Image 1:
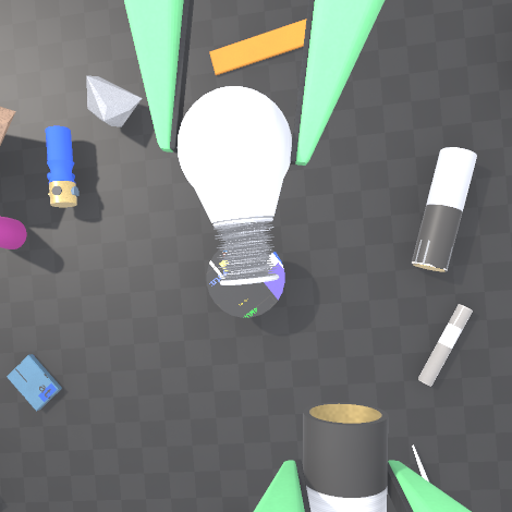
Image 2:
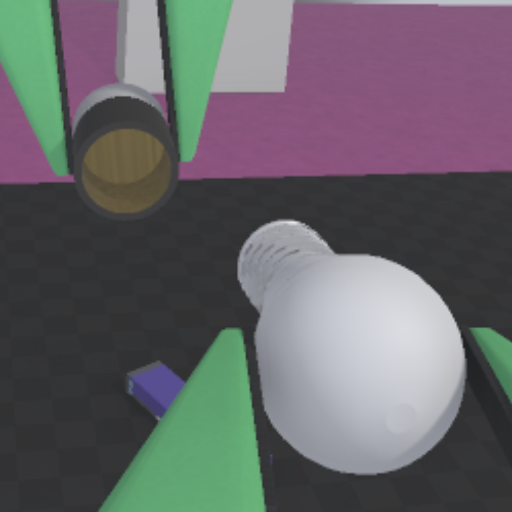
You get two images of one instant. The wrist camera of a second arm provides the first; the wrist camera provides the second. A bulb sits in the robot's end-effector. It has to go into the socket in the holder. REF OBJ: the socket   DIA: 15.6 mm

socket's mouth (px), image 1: (345,412)
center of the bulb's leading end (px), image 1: (249,282)
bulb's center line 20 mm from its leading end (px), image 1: (239,192)
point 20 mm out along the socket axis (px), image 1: (346,321)
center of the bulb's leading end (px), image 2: (280,261)
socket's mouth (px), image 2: (126,171)
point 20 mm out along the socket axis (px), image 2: (134,218)
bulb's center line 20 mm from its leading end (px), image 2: (328,323)
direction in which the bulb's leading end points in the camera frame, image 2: [-0.22, -0.21, 0.95]
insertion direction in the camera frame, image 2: [-0.11, -0.25, 0.96]
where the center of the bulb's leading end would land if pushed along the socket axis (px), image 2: (247,189)
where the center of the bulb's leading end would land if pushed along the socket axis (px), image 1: (249,405)
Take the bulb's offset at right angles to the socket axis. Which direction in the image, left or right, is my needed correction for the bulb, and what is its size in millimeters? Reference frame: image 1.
Right, 21 mm
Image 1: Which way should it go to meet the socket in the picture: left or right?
Right
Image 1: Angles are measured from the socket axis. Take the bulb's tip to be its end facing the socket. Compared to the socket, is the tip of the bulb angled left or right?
Right.
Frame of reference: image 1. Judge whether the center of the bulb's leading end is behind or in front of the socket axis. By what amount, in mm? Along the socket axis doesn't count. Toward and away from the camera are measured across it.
4 mm behind
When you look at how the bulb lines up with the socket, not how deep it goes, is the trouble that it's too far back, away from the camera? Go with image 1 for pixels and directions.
Yes
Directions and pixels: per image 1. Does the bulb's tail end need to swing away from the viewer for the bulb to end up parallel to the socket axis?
yes
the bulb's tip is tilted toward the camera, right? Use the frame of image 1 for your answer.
no
